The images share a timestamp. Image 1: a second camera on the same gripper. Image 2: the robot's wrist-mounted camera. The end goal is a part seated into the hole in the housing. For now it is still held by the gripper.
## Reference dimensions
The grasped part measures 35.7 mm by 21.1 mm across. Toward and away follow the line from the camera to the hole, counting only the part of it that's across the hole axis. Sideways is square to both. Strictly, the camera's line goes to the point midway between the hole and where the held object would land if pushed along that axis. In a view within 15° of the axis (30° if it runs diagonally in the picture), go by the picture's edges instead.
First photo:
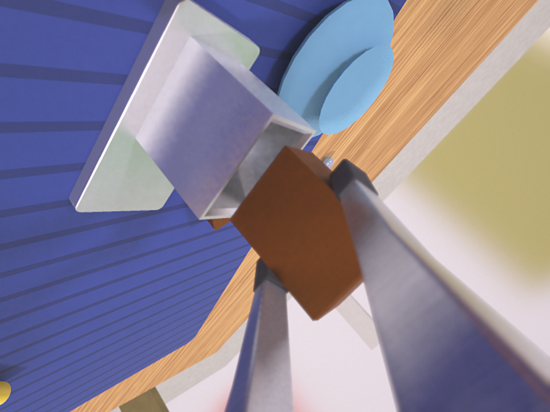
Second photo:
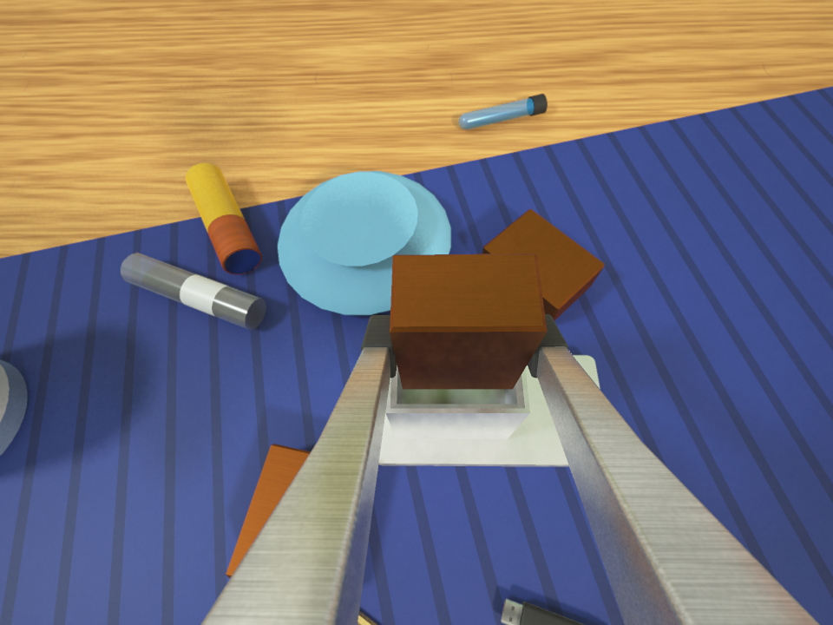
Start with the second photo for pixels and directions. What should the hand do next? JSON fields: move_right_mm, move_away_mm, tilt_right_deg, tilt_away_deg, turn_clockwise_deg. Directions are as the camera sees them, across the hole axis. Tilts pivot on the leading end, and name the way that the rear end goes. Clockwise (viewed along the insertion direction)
{"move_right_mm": 0.1, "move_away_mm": 0.3, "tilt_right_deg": 0, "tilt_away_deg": 0, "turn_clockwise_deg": 0}
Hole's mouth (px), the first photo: (260, 173)
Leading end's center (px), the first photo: (270, 184)
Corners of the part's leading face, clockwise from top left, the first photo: (283, 146), (308, 152), (259, 214), (231, 216)
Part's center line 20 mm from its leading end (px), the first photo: (304, 220)
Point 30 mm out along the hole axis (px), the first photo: (311, 227)
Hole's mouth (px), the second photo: (455, 365)
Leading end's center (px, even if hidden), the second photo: (456, 359)
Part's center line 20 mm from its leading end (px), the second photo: (459, 336)
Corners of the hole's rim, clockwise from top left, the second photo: (398, 330), (511, 330), (518, 402), (396, 402)
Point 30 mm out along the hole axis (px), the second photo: (460, 331)
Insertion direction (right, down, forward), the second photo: [0.04, 0.44, 0.90]
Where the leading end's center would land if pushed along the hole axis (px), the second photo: (455, 365)
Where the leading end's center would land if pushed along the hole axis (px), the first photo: (260, 173)
